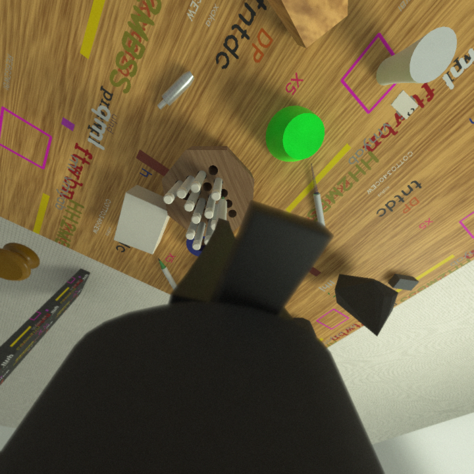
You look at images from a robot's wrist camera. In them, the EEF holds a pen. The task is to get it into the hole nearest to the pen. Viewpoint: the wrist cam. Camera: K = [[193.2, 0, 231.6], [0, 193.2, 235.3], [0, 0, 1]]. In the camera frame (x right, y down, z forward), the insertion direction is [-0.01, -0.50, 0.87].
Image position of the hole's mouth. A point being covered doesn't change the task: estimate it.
(223,193)
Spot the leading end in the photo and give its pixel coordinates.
(223,196)
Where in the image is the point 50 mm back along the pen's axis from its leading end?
(221,214)
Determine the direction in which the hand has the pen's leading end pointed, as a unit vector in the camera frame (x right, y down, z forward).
[-0.01, -0.50, 0.87]
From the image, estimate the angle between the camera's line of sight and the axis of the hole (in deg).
18°
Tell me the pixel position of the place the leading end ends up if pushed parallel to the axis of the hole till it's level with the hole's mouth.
(223,193)
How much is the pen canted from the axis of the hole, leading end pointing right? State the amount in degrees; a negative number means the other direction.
0
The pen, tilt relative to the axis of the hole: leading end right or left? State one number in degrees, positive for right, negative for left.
0
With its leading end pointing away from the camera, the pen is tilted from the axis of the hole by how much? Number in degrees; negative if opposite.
0
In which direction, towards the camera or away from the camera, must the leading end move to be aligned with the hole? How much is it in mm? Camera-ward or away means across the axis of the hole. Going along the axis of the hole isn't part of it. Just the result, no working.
Away, 0.2 mm
